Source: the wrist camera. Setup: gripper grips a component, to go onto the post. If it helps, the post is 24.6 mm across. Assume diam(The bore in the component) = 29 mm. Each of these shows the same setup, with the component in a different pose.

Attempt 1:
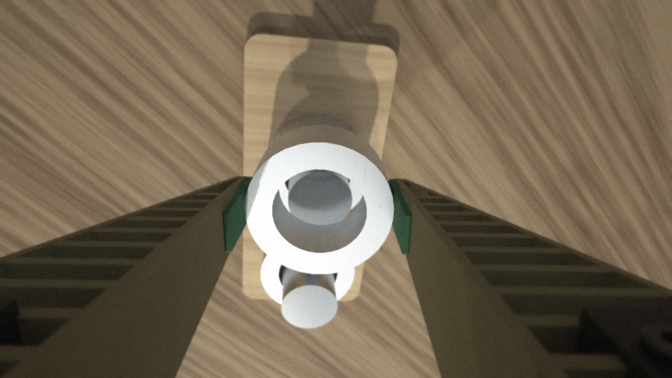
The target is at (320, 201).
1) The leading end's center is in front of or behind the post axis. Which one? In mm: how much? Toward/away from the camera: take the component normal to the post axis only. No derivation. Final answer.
11.4 mm in front
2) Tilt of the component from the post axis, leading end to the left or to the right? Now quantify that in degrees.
5° right
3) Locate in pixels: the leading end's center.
(321, 188)

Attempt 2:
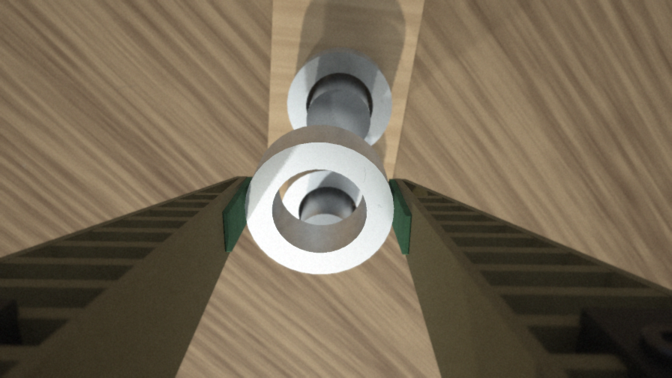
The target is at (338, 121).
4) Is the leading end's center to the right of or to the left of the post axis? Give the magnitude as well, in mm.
3.4 mm left
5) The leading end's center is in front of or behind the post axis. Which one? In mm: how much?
16.7 mm behind
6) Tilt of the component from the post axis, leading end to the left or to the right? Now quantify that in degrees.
2° left
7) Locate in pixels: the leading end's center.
(321, 188)

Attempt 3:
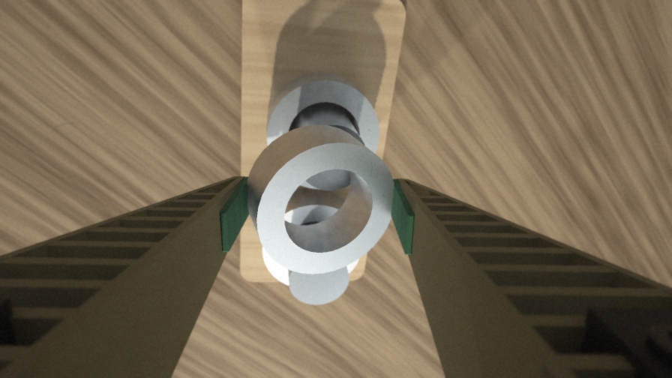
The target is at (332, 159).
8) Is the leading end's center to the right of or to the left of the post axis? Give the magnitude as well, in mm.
9.8 mm left
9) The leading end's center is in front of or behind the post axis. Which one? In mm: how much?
5.7 mm behind
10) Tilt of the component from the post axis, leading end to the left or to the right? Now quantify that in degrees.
12° left
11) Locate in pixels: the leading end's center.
(311, 188)

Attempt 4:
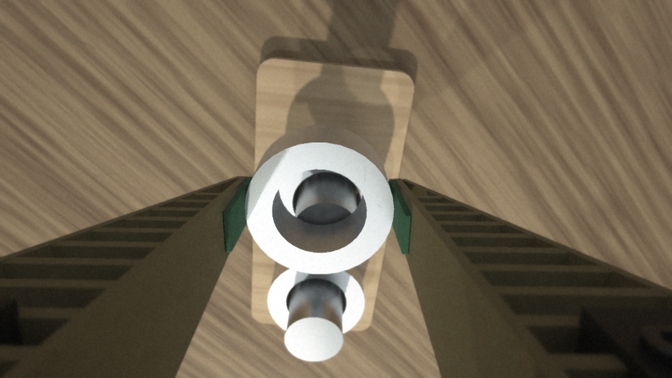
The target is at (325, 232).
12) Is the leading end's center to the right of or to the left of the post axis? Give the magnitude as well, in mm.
2.5 mm left
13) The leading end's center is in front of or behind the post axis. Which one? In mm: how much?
18.5 mm in front
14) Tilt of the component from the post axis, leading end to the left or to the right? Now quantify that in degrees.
0°
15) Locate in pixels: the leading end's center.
(321, 188)

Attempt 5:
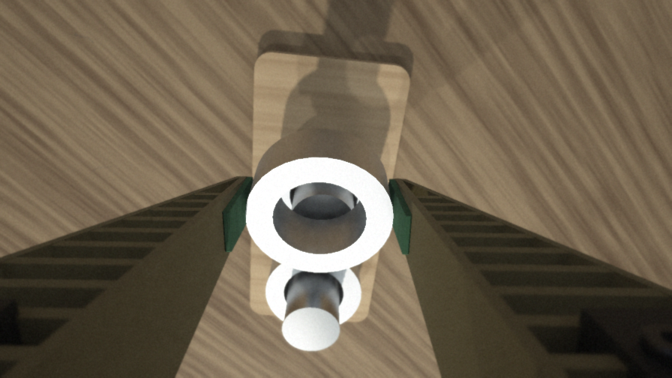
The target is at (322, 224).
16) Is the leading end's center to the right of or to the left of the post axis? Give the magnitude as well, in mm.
1.2 mm left
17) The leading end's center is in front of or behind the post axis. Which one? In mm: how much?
17.5 mm in front
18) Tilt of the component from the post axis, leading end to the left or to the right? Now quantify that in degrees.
1° left
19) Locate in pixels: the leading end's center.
(320, 187)
